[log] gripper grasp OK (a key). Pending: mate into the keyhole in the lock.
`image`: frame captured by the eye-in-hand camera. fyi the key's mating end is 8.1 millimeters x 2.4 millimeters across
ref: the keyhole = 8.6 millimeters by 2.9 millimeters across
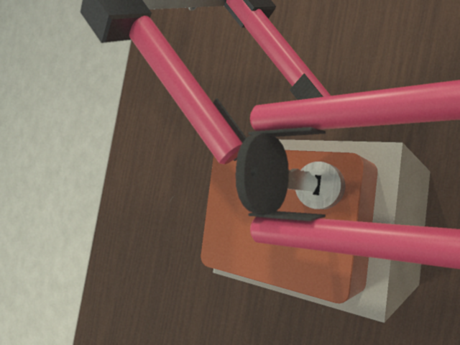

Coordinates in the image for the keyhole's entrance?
(317, 185)
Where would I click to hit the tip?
(314, 182)
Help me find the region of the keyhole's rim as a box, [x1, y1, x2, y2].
[312, 174, 321, 195]
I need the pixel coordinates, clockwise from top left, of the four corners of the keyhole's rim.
(314, 174), (321, 175), (319, 195), (312, 194)
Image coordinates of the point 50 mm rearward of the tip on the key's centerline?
(241, 170)
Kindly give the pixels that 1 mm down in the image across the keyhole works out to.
2.4
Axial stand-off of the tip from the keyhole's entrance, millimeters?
2.5 mm
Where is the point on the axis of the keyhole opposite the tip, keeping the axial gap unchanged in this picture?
(314, 184)
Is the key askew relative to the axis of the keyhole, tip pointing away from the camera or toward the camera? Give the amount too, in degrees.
toward, 5°
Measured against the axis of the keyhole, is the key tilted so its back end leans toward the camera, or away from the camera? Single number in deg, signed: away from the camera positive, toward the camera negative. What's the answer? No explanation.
5
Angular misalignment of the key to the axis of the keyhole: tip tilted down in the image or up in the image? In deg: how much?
up, 2°
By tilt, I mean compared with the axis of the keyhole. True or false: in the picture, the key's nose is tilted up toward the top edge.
True
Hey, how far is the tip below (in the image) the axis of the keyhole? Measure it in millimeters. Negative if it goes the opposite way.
-0.8
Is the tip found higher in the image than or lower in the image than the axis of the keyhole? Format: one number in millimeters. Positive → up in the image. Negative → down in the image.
0.8
